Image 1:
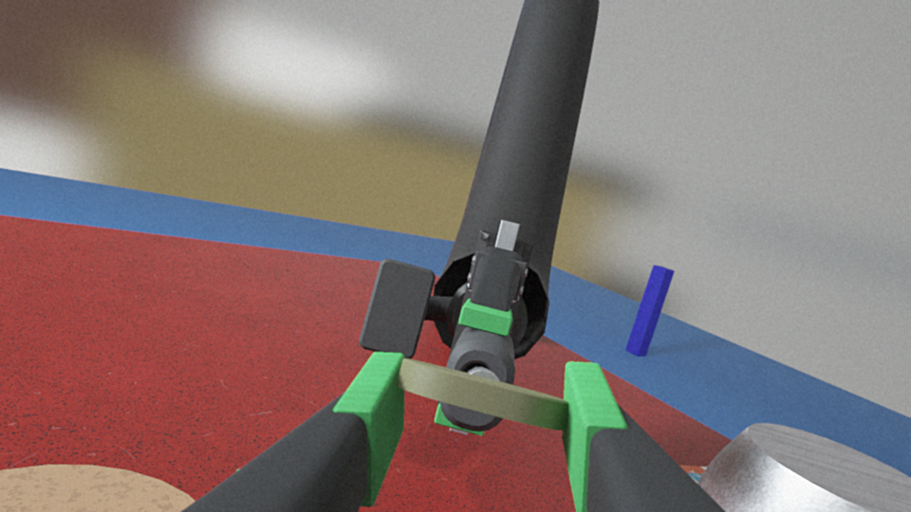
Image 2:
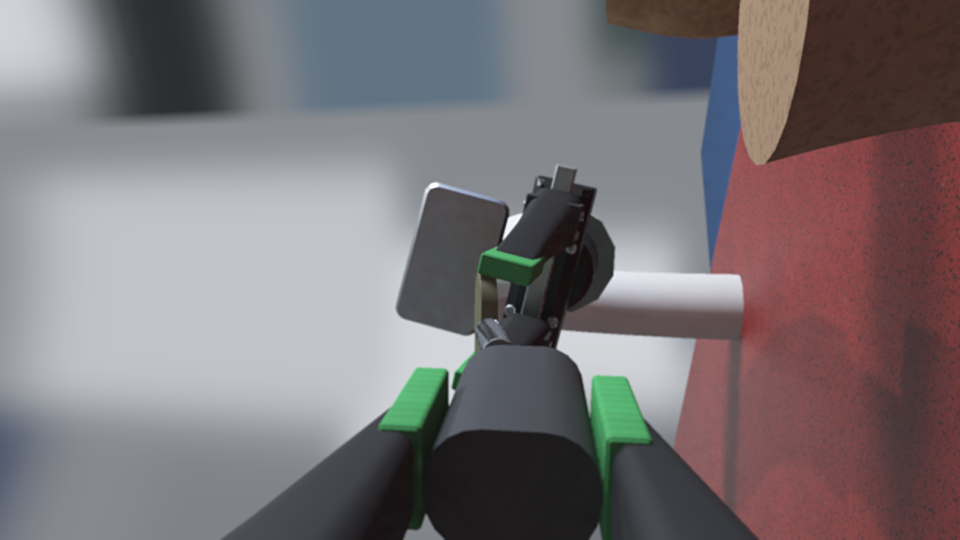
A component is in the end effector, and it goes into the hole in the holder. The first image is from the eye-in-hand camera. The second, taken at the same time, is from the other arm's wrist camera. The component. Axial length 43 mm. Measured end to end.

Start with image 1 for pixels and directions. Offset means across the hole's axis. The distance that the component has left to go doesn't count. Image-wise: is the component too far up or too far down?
Too far up
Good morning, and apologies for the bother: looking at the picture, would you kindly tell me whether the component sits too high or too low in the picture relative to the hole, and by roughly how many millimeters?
Too high, by 4 mm
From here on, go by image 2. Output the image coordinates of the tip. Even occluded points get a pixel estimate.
(498,353)
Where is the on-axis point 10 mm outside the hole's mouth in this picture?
(512,367)
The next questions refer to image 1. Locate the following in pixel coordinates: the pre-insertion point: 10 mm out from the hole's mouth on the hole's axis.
(474,387)
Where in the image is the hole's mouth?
(476,378)
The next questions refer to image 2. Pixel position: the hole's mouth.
(510,382)
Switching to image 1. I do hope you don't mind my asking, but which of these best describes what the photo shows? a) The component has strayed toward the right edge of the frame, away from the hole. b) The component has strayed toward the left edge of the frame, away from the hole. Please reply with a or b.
a
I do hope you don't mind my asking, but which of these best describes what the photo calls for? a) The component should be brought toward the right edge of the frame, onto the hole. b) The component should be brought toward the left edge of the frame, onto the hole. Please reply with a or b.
b
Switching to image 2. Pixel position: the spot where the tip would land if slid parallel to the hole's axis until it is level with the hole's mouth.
(490,386)
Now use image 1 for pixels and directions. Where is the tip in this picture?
(479,384)
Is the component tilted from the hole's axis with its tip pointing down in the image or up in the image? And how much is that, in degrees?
10 degrees down
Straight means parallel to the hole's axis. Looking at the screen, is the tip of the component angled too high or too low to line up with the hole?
Too low
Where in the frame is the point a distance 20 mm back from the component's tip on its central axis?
(481,389)
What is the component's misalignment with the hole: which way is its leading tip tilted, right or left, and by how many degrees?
Left, 3 degrees
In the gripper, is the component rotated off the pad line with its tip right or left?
Left
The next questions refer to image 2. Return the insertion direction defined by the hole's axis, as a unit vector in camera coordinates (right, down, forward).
[-0.10, 0.16, -0.98]
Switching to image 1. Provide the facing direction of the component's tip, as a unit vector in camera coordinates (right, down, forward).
[0.02, 0.17, 0.99]
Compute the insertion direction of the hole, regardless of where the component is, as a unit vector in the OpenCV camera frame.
[0.08, -0.01, 1.00]
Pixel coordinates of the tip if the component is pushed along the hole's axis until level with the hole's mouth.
(483,364)
